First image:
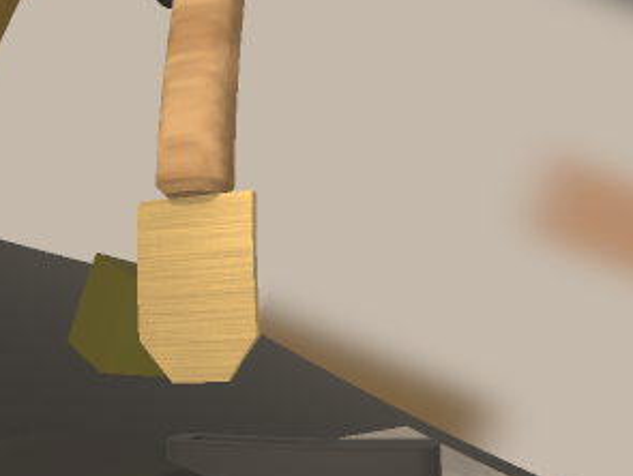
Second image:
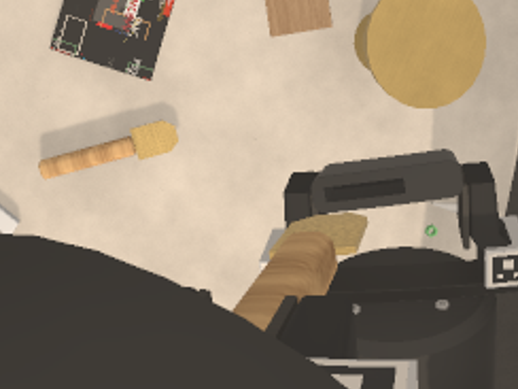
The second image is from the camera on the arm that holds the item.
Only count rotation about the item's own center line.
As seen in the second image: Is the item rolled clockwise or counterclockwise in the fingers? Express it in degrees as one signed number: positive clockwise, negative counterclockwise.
-6
